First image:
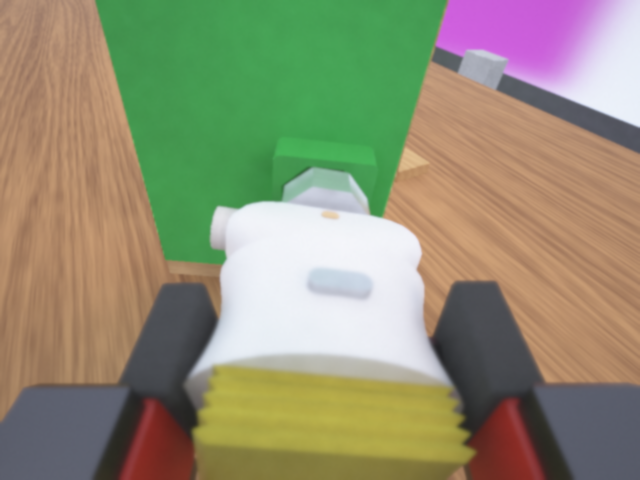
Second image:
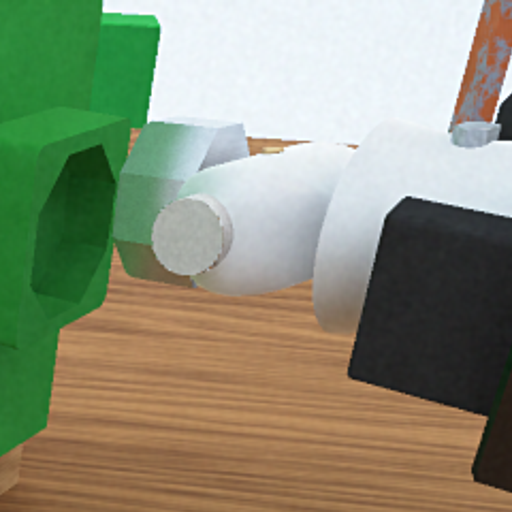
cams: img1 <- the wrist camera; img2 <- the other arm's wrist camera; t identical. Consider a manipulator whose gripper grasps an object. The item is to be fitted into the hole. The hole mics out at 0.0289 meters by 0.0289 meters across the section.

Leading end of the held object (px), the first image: [323, 204]
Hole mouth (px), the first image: [320, 203]
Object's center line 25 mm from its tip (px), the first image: [323, 256]
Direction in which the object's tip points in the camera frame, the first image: [0.00, -0.62, 0.78]
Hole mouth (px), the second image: [74, 233]
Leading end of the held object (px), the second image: [147, 196]
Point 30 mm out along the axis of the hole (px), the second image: [235, 270]
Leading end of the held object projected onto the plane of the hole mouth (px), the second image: [80, 182]
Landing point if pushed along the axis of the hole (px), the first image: [323, 182]
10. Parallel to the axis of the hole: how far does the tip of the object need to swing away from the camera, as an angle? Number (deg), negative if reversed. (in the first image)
-3
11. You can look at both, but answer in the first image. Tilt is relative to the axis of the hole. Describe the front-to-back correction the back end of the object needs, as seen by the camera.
Leaning away from the camera
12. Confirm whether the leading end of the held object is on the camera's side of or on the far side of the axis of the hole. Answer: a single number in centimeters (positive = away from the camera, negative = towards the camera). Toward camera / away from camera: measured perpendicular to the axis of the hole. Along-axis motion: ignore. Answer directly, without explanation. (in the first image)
-0.89
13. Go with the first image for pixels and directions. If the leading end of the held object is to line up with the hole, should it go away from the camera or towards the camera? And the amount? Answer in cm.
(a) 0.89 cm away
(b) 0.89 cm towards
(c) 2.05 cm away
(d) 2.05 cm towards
a
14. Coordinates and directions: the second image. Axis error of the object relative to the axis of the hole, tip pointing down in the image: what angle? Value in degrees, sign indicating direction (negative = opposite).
3
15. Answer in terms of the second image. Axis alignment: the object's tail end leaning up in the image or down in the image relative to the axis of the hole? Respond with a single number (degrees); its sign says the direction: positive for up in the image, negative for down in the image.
3
